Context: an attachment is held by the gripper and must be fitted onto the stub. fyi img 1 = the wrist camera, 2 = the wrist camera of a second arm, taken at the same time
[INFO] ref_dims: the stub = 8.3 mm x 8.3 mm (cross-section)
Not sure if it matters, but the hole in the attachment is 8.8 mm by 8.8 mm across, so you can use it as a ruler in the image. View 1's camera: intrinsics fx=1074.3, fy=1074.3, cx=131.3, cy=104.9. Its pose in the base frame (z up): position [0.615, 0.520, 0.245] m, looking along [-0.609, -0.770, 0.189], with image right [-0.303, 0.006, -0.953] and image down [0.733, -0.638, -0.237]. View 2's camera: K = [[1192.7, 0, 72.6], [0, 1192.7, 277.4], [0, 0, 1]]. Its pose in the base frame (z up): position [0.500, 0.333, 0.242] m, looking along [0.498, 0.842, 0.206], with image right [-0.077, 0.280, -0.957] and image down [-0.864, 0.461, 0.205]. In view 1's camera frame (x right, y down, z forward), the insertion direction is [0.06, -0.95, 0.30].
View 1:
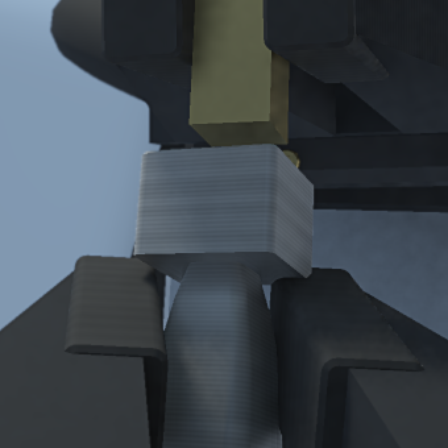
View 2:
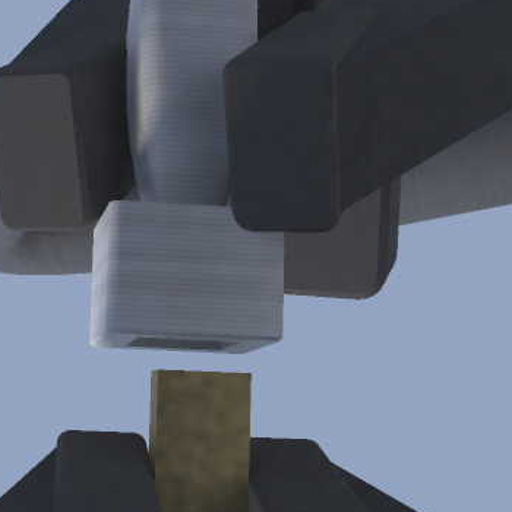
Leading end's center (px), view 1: (229, 168)
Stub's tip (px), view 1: (239, 134)
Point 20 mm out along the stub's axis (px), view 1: (232, 331)
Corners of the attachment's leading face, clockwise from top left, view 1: (138, 150), (276, 142), (316, 185), (190, 191)
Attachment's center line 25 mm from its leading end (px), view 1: (217, 409)
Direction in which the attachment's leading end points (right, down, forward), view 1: [0.08, -0.93, 0.35]
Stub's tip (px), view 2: (199, 371)
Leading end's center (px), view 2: (180, 344)
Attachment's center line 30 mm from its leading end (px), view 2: (189, 17)
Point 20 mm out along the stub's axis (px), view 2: (205, 157)
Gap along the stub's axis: 2.3 mm
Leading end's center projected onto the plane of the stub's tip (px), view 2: (179, 370)
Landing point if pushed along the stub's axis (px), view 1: (230, 148)
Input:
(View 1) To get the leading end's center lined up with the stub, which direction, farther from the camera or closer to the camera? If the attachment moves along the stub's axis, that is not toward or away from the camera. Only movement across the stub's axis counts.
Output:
Closer
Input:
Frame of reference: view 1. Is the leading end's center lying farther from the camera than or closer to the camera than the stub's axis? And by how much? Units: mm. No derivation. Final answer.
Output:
Farther, 5.5 mm
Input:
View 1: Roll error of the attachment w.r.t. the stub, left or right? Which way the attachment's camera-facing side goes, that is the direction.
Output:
Left
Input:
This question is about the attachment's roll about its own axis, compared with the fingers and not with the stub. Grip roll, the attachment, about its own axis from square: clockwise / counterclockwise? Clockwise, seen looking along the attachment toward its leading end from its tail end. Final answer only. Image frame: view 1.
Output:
Counterclockwise
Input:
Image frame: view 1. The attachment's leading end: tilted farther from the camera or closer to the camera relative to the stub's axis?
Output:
Farther
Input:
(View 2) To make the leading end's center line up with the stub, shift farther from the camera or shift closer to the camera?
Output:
Farther
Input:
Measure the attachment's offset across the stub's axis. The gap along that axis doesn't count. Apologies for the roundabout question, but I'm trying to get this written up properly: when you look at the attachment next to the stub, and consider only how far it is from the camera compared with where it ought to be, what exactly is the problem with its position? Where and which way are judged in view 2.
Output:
It's too close to the camera
